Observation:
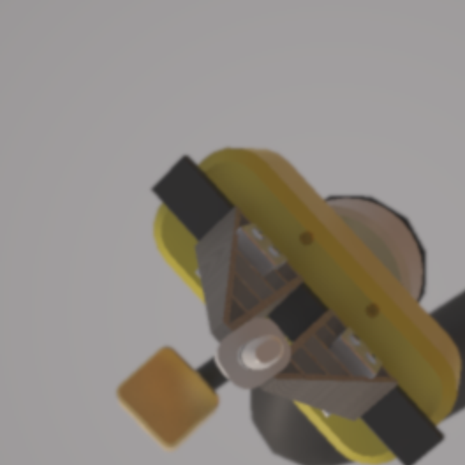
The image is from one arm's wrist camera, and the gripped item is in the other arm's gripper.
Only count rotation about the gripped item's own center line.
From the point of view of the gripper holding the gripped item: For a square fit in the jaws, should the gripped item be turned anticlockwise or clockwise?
clockwise
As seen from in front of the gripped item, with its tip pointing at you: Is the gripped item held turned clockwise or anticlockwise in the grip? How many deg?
clockwise, 8.1°
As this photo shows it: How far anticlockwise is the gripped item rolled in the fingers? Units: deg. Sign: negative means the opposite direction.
-8.1
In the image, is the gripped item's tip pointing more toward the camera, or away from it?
toward
